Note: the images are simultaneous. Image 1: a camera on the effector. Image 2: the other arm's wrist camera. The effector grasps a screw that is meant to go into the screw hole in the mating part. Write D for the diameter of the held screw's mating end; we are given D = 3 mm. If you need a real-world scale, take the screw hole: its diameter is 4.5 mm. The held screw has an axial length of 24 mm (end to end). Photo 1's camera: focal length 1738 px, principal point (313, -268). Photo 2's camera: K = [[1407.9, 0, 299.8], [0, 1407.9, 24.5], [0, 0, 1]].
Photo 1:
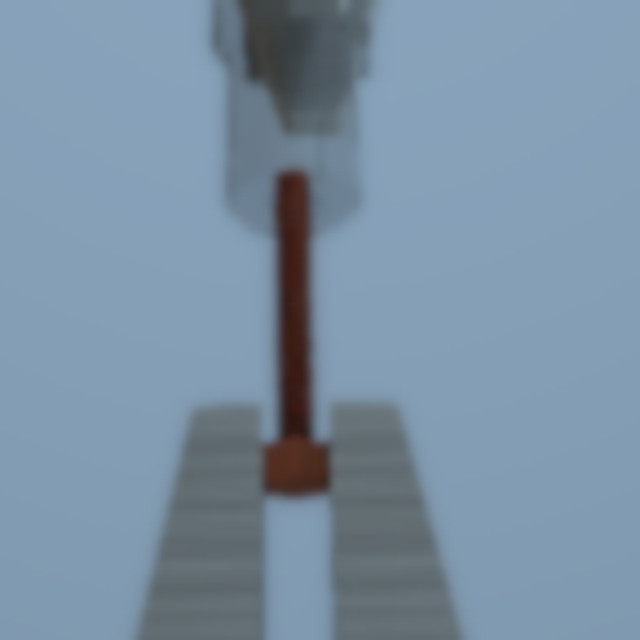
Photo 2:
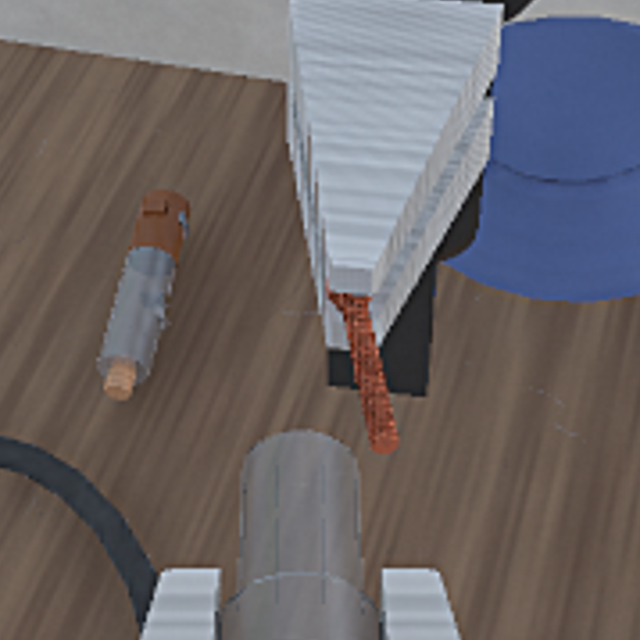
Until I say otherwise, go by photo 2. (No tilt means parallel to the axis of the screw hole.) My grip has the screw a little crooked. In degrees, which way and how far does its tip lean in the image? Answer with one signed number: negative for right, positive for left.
-7°
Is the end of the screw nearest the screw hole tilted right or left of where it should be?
right
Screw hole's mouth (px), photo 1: (293, 205)
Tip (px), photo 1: (292, 176)
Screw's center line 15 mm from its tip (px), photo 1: (294, 367)
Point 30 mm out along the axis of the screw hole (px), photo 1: (299, 581)
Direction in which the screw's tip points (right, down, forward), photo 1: [-0.02, -0.77, 0.63]
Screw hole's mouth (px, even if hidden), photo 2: (300, 466)
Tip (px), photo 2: (385, 445)
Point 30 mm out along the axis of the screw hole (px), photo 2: (300, 250)
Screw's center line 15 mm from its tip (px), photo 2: (360, 333)
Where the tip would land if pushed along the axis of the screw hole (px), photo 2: (386, 466)
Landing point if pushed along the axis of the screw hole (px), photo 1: (292, 148)
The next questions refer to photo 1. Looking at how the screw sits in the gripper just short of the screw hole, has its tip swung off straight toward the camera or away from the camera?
Its tip has swung 7° toward the camera.
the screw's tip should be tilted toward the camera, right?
no
